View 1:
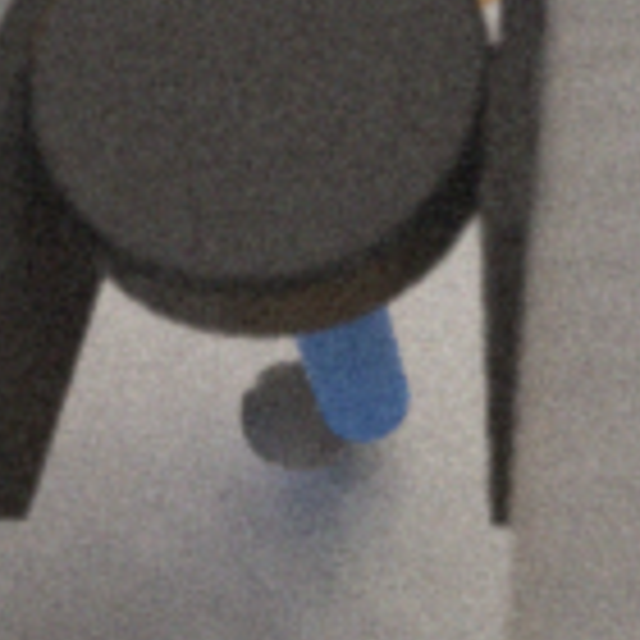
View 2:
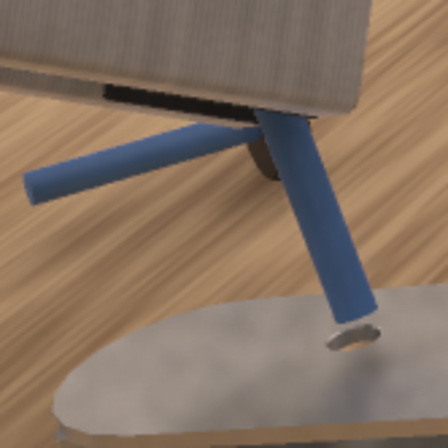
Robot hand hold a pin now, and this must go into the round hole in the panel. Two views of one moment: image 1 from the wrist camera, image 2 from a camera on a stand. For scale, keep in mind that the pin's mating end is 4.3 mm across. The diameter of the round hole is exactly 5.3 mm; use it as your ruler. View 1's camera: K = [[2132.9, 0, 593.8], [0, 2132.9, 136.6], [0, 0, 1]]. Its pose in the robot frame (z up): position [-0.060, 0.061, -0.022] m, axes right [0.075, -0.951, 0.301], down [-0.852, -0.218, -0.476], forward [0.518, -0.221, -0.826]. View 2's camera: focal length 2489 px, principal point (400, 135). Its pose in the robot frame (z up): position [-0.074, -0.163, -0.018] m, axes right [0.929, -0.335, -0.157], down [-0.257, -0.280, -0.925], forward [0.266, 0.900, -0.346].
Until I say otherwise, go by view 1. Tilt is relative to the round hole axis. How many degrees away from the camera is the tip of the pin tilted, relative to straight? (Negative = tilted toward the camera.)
6°
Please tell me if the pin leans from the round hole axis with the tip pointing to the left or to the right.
Right
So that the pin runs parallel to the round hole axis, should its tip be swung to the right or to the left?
Left
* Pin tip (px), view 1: (365, 399)
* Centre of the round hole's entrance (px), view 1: (298, 415)
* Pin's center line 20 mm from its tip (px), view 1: (313, 241)
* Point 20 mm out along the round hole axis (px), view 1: (354, 260)
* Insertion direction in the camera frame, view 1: [-0.24, 0.43, 0.87]
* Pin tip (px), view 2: (357, 315)
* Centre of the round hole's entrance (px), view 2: (353, 337)
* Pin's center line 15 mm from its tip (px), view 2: (301, 169)
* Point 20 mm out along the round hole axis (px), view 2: (300, 147)
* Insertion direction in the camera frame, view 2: [0.24, 0.92, 0.31]
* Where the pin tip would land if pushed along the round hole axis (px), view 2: (365, 345)
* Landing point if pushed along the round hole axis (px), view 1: (356, 419)
